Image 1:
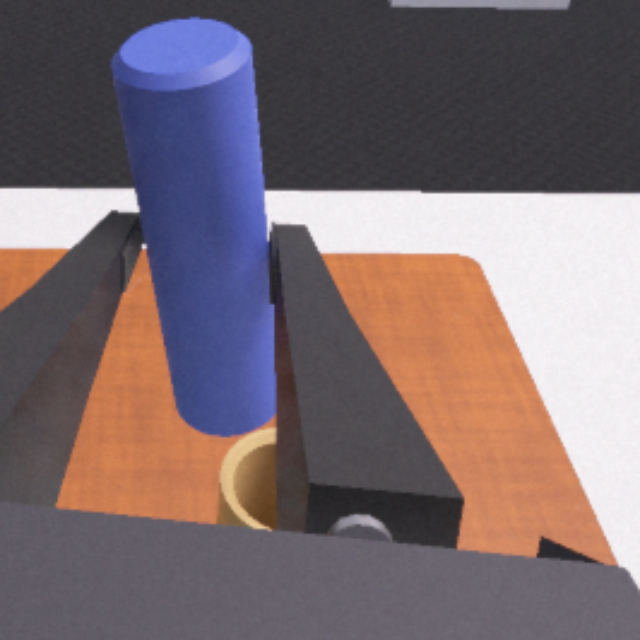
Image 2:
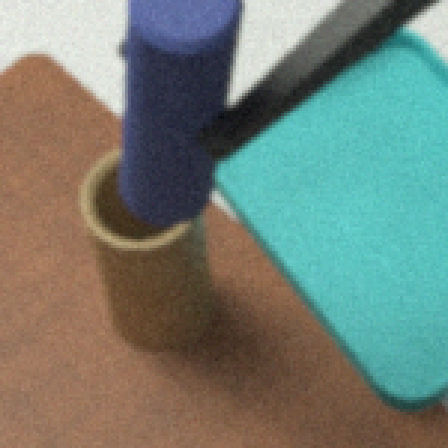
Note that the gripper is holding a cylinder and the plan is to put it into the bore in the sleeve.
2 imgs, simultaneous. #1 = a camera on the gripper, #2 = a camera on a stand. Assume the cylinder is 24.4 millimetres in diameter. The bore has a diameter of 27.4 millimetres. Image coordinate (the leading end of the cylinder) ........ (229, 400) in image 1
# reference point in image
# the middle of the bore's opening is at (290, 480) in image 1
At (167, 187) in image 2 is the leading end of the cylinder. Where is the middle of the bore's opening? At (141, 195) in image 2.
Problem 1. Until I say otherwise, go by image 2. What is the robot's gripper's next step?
Swing the cylinder's top 6.3° left and 6.6° to the far side, pivoting on its tip. Shift the cylinder 7.3 mm left and 14.4 mm to the far side. Then guide it straight in.
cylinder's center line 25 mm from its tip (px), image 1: (217, 318)
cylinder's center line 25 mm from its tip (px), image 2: (171, 142)
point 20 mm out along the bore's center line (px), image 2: (133, 156)
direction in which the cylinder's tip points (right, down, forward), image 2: [-0.09, 0.50, 0.86]
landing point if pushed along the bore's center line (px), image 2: (174, 234)
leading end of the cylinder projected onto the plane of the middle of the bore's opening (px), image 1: (223, 473)

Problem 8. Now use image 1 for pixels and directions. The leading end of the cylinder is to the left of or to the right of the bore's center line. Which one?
left
